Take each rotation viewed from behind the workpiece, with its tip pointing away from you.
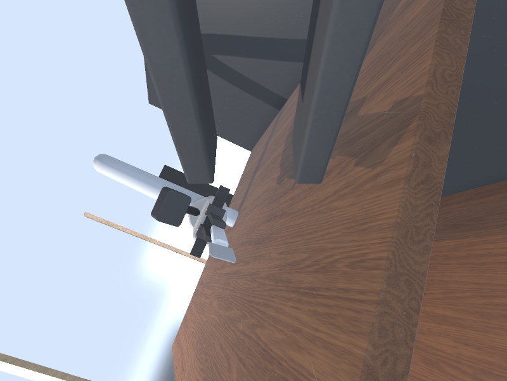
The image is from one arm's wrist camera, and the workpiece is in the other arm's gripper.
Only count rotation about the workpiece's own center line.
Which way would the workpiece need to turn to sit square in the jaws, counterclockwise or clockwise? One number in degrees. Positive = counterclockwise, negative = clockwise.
5.8

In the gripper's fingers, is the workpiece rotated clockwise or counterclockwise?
Clockwise
